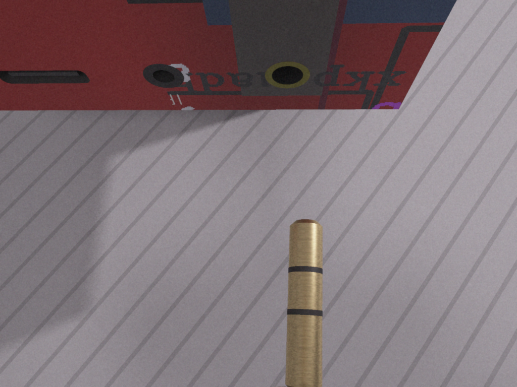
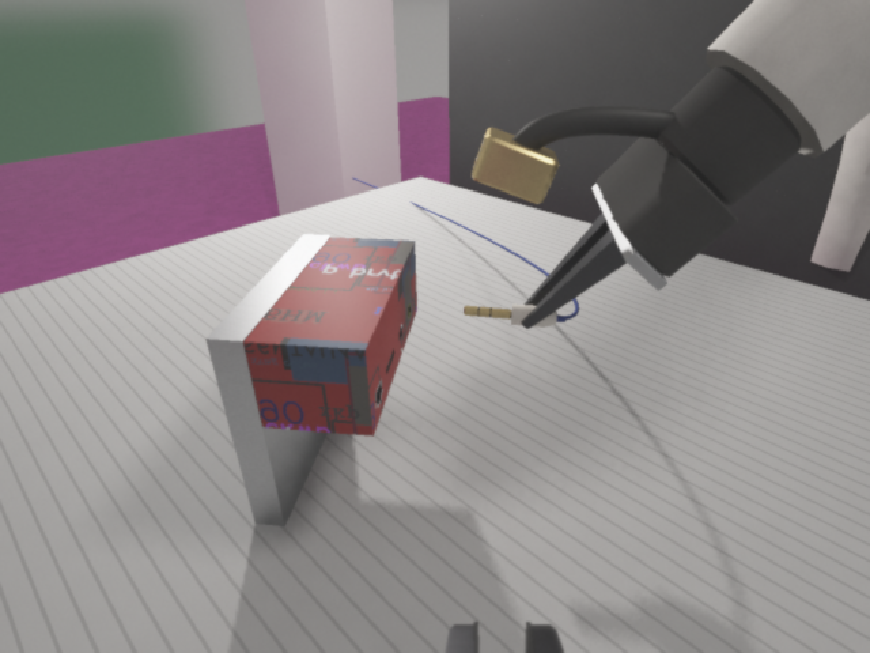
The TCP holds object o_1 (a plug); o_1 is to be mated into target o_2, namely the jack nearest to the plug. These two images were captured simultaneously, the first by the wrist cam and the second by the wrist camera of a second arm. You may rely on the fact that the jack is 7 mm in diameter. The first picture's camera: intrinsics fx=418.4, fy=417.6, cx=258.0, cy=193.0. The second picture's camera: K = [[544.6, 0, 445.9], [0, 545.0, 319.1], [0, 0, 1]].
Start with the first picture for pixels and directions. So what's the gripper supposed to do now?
Move the plug 3.6 mm left and 0.6 mm farther from the camera. Then guide it straight in.
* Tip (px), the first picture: [306, 222]
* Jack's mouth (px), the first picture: [287, 75]
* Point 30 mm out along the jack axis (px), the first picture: [287, 203]
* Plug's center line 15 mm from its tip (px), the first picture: [304, 301]
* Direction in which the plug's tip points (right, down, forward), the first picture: [0.05, -0.95, 0.31]
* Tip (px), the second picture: [463, 310]
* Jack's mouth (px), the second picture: [409, 311]
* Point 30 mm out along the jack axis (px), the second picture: [456, 313]
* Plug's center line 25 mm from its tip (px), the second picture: [503, 313]
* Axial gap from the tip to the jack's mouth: 34.1 mm
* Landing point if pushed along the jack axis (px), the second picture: [410, 307]
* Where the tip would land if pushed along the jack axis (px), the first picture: [303, 73]
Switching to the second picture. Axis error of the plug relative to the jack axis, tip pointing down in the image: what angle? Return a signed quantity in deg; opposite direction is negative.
-2
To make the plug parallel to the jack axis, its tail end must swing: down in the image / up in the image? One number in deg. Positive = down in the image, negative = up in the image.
-2
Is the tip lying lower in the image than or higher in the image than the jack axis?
Higher
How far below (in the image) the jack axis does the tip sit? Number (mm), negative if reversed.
-2.4
